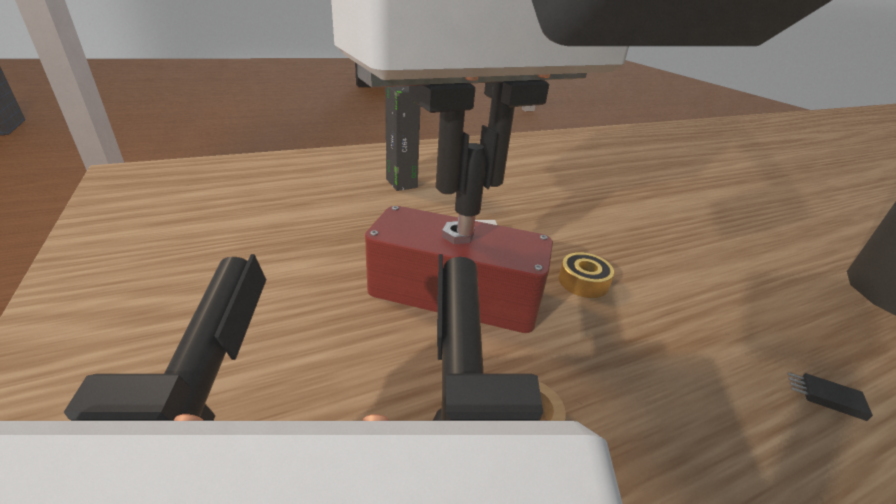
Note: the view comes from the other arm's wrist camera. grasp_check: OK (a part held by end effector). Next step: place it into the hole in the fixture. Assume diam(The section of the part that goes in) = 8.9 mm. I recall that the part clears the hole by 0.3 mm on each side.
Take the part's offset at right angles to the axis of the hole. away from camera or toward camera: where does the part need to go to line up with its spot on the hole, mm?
away from camera, 5.3 mm

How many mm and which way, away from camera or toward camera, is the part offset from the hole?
5.3 mm toward the camera.

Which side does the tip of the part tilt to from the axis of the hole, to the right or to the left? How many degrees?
0°

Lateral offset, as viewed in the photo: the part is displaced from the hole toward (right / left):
Right

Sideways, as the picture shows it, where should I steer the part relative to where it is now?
Further left

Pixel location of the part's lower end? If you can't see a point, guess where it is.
[465, 233]

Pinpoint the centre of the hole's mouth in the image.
[458, 228]

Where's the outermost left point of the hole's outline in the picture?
[450, 227]

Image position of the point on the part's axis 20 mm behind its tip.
[468, 199]

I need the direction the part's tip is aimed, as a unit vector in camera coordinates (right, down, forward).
[-0.07, 0.83, 0.55]

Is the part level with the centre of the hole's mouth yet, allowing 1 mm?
Yes

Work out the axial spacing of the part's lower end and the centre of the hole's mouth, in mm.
0.6

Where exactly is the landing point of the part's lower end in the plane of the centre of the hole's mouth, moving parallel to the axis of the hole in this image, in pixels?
[465, 234]

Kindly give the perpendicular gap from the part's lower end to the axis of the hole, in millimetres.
6.4
